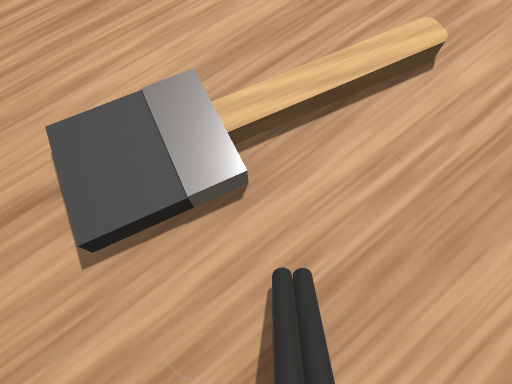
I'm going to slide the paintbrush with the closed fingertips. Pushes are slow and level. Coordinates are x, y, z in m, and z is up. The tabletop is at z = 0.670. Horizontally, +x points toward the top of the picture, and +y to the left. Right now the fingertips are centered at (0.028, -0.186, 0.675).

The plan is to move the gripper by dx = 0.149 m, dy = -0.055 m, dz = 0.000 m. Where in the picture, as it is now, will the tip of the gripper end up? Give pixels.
(380, 0)

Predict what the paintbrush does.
It slides, and turns counterclockwise by about 20° (seen from above).
